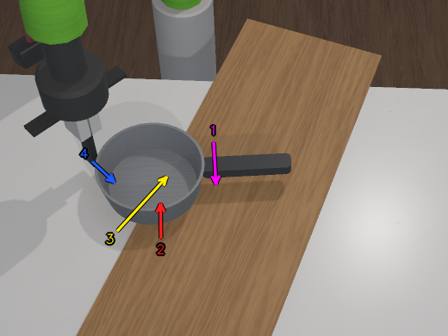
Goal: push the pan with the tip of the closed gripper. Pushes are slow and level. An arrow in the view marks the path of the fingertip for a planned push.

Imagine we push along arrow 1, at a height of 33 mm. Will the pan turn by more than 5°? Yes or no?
Yes
